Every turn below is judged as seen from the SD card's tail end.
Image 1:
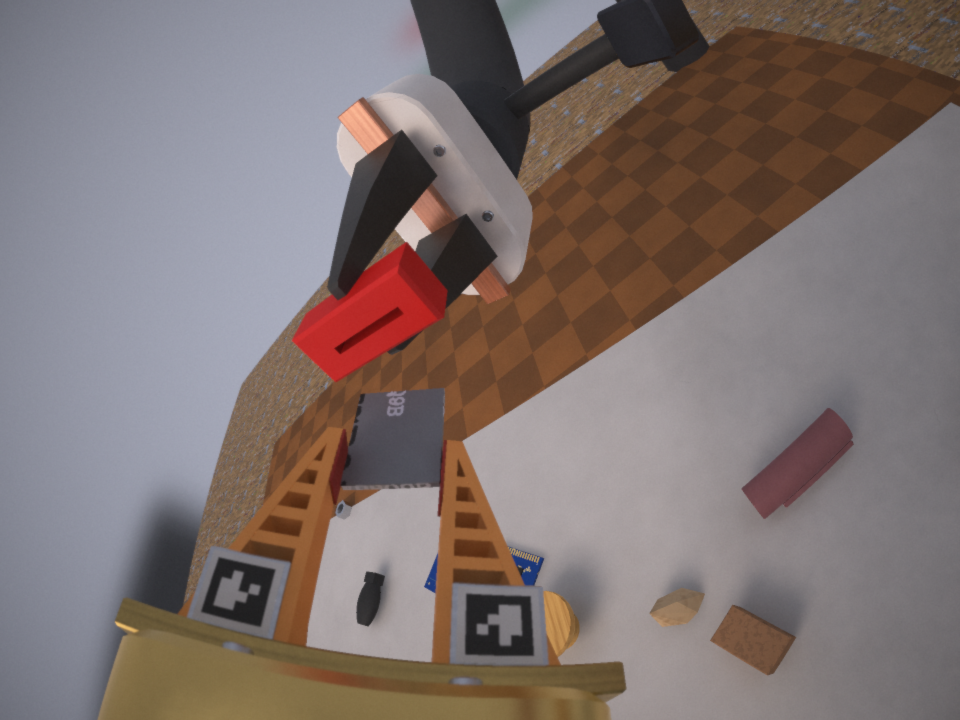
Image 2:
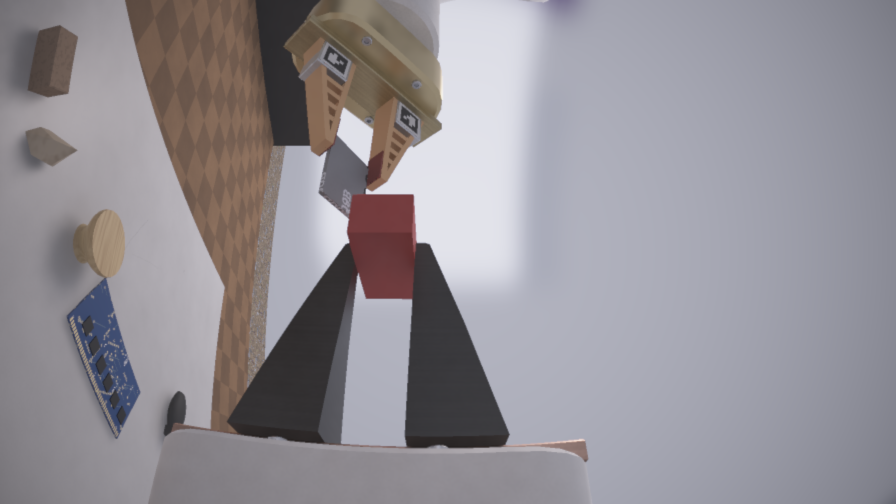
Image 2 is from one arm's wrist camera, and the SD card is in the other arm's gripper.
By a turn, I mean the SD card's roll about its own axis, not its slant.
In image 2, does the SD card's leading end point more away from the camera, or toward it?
toward
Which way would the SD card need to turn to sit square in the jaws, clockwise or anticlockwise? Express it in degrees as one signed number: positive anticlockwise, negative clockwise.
-12.3
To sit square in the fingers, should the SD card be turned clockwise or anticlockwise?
clockwise
